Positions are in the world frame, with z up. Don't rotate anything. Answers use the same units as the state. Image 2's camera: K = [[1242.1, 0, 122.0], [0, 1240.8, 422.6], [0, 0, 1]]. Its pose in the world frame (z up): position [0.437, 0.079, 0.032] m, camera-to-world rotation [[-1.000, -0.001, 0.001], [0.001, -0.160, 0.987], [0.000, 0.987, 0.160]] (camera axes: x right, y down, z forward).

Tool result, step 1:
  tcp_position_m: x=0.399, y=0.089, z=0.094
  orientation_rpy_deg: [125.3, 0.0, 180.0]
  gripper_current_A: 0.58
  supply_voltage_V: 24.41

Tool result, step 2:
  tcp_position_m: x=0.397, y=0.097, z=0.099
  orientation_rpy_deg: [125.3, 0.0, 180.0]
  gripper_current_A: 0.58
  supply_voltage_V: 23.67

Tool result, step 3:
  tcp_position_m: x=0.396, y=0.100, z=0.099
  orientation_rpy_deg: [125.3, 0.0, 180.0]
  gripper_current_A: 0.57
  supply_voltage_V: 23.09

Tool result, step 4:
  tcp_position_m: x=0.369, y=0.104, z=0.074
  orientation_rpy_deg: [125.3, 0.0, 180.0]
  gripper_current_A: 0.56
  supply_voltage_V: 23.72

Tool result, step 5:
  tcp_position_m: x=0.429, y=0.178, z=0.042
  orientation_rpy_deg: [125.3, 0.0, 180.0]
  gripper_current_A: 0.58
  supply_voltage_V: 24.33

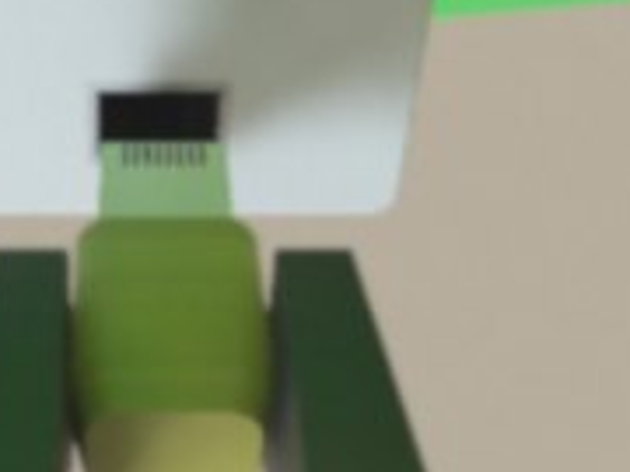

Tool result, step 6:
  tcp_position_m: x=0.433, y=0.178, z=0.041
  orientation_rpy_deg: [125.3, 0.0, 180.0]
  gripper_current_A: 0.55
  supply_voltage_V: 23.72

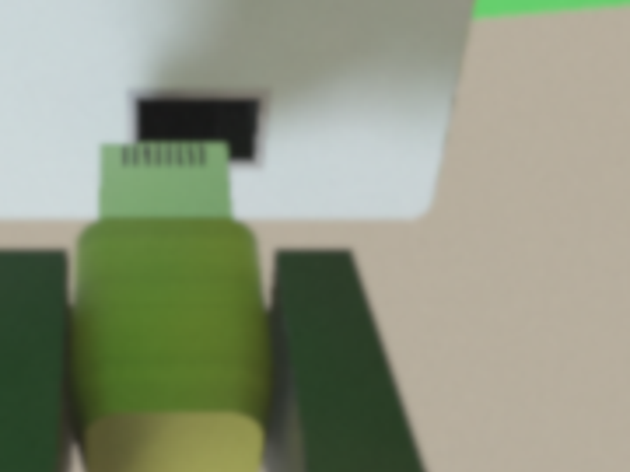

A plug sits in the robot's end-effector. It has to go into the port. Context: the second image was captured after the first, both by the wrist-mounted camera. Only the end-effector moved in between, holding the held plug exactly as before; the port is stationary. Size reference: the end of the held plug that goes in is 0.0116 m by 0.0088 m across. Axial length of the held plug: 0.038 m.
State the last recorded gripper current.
0.55 A
